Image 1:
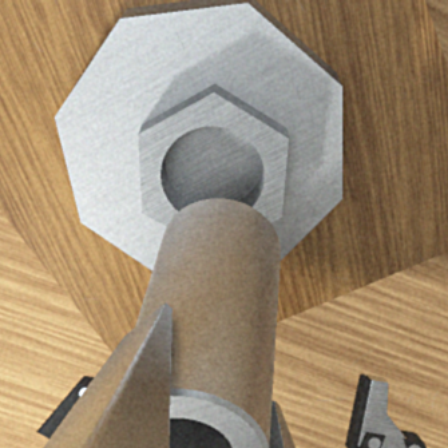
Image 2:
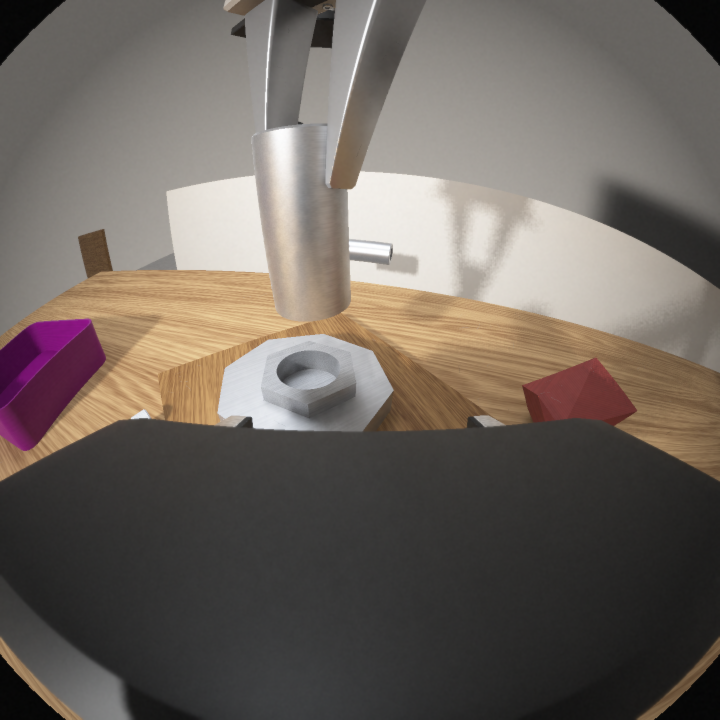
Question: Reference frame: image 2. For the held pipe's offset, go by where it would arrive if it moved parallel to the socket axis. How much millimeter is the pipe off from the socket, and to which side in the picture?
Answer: 4.1 mm to the right

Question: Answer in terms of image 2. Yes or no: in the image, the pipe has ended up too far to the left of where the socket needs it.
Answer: No

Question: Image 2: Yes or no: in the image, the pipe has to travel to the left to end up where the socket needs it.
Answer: Yes

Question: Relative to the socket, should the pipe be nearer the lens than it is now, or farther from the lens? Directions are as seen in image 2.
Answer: Farther

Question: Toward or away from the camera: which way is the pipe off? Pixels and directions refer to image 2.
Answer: Toward the camera

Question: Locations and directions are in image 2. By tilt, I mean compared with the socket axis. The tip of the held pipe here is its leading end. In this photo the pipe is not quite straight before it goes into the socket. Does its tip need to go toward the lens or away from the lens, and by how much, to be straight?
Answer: Toward the lens, 4°

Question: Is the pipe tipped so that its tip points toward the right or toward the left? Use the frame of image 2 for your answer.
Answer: Its tip points toward the right.

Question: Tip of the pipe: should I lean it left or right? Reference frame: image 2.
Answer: Left.
